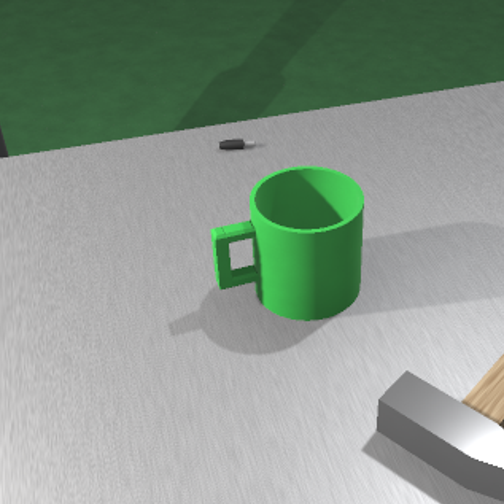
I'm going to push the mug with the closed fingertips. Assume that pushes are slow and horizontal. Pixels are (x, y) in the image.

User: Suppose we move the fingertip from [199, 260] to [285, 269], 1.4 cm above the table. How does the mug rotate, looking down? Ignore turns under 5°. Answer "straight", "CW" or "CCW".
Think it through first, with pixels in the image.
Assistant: In the image, it goes mostly right.
The center of mass is at [299, 251]. Projected to the push's height, it's at [300, 271].
The push's line passes through the center of mass.
Pushing right, through the center of mass, slides it with almost no turn.
Answer: straight
